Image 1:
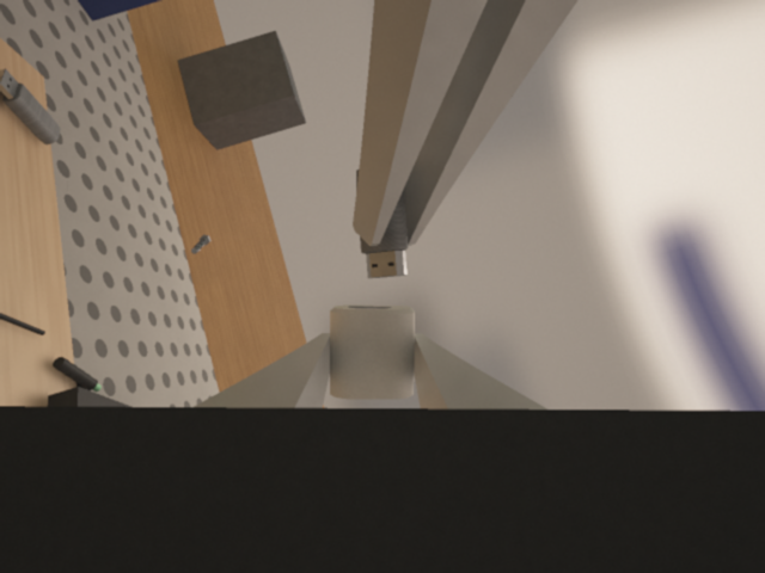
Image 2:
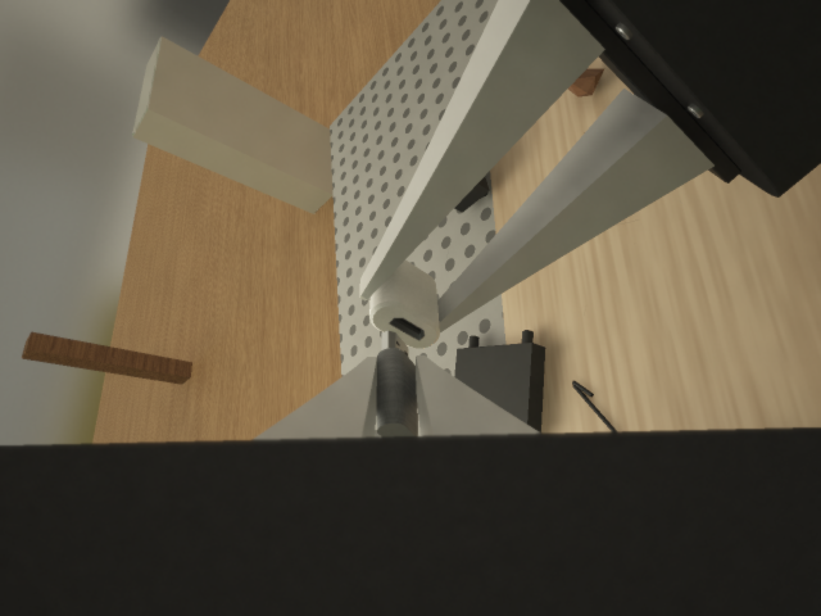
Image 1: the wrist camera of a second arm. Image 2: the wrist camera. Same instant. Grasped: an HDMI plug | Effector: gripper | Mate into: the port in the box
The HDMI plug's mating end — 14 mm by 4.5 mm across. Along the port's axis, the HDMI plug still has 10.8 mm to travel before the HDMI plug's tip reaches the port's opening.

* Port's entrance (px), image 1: [369, 307]
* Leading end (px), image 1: [386, 277]
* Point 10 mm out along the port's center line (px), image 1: [370, 279]
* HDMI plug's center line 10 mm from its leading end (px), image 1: [384, 248]
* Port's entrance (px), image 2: [408, 328]
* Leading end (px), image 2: [396, 341]
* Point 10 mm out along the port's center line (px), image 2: [408, 346]
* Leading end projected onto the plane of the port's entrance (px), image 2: [396, 321]
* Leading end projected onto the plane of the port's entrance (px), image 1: [385, 307]

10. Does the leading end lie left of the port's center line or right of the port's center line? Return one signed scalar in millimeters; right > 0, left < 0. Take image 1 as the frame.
5.7

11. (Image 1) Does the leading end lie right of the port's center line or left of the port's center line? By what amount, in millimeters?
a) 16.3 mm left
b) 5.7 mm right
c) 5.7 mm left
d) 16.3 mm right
b

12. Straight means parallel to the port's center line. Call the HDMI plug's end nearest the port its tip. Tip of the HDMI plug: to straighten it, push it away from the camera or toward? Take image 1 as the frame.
Away

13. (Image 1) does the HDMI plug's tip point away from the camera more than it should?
no

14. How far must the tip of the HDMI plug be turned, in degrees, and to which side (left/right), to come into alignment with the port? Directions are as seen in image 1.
5 degrees, left

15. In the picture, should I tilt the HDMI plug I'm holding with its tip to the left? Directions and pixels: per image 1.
Yes

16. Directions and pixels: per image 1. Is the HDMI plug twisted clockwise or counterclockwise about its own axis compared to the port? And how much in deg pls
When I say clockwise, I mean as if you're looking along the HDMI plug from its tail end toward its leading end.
Clockwise, 24°

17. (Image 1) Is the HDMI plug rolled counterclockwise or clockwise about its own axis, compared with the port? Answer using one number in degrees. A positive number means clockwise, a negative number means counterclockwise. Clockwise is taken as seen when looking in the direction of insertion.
24

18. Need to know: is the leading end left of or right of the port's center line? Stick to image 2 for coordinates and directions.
Left

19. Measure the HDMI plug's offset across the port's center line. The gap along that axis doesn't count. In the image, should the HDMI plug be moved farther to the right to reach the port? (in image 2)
Yes
